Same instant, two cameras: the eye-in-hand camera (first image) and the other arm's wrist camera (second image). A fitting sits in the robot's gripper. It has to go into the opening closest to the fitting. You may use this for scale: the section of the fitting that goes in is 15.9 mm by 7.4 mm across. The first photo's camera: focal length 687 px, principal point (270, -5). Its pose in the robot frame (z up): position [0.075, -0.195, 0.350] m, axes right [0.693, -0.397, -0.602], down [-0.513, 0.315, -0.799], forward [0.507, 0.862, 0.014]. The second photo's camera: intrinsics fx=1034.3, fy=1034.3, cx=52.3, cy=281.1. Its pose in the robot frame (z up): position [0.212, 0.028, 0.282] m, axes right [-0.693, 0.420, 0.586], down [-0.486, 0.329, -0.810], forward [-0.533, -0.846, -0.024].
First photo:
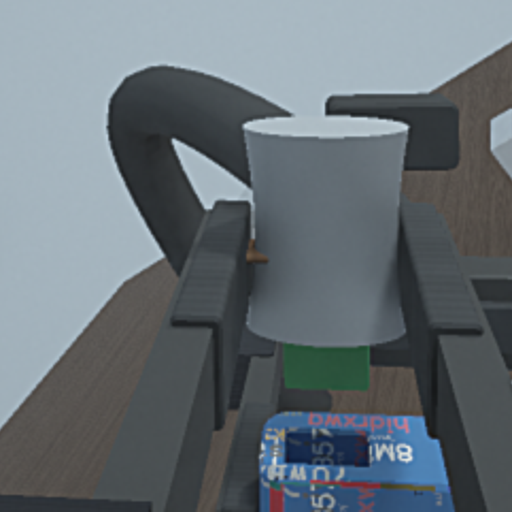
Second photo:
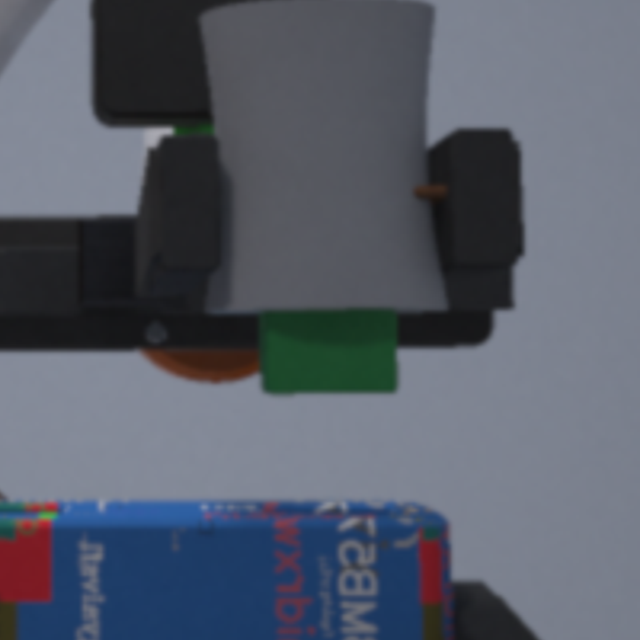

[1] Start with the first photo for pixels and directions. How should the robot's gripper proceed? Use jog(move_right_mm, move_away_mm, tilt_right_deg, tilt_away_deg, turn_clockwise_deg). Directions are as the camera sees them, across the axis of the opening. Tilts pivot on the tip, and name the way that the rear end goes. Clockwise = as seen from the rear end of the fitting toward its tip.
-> jog(0.0, 0.0, 0, 0, 0)

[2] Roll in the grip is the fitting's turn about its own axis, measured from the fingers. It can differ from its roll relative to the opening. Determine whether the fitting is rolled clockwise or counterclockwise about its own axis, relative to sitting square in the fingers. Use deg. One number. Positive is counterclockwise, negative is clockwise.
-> 0.0
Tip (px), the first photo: (326, 377)
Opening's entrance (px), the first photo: (326, 446)
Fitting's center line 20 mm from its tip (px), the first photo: (325, 277)
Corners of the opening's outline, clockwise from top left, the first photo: (285, 429), (368, 432), (371, 464), (283, 460)
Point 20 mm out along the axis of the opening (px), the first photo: (326, 349)
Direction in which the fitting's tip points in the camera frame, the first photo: [0.01, 0.99, 0.11]
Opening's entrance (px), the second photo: (330, 508)
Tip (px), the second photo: (327, 393)
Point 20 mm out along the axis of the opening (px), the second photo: (326, 347)
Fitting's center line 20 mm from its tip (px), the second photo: (323, 236)
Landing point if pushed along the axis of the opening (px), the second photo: (330, 508)
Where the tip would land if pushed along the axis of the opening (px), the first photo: (326, 446)
